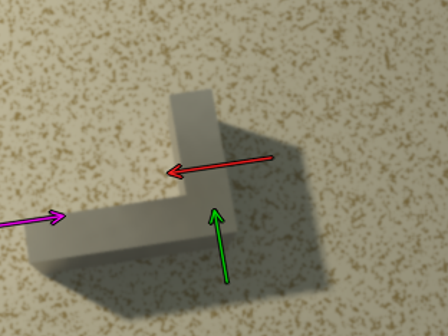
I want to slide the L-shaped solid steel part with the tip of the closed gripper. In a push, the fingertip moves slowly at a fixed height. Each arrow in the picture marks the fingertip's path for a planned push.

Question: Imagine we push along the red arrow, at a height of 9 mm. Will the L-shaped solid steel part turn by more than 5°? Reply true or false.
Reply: true
